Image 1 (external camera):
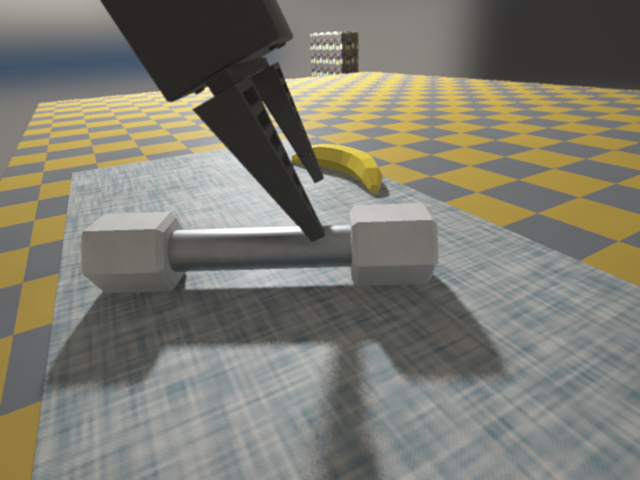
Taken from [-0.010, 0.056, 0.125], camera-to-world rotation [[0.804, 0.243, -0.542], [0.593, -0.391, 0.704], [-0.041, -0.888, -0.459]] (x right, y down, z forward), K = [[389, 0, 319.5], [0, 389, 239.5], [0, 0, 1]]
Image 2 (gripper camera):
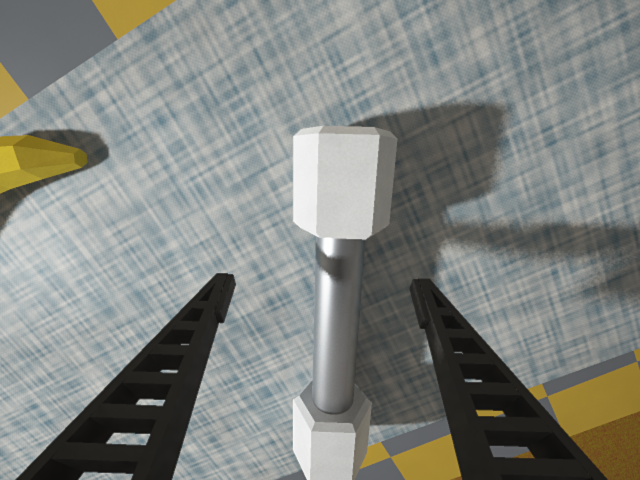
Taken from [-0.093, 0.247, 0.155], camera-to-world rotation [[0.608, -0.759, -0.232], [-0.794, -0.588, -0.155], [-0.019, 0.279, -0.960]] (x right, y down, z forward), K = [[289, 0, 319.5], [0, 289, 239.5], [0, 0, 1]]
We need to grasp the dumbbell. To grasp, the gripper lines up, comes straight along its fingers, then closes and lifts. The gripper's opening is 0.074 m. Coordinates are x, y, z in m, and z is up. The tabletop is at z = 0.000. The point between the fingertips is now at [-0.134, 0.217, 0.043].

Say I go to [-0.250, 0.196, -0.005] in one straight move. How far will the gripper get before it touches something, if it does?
About 0.046 m
